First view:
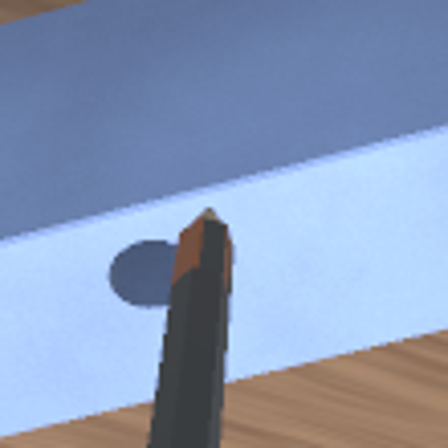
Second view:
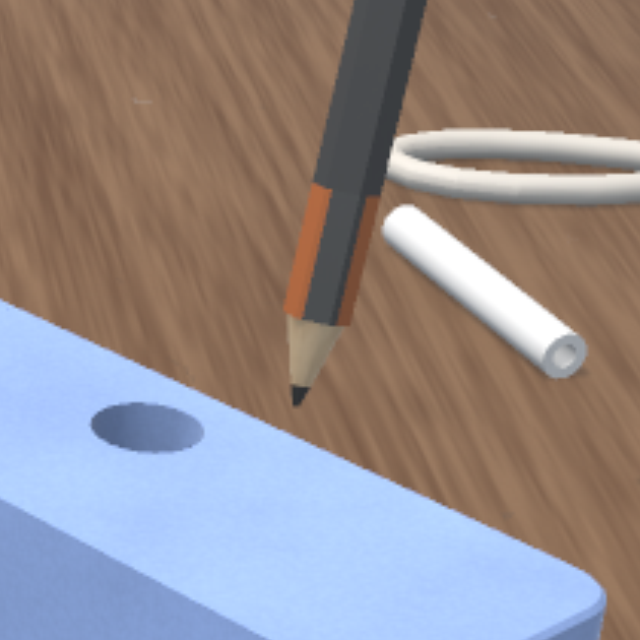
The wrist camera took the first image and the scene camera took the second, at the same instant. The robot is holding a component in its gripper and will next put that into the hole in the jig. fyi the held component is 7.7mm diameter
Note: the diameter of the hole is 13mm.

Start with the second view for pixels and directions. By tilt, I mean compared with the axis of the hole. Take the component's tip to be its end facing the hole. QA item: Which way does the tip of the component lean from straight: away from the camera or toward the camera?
The tip leans 14° toward the camera.

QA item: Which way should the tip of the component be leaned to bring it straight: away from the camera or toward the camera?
The tip should be leaned 14° away from the camera.

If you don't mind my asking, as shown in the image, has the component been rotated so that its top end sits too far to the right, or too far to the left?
Its top end sits 6° too far to the right.

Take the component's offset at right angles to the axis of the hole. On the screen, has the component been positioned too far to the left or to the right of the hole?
It has been positioned too far to the right.

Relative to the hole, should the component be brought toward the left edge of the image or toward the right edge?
It should be brought toward the left edge.

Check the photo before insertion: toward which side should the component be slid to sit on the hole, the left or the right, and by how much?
The left, 16 mm
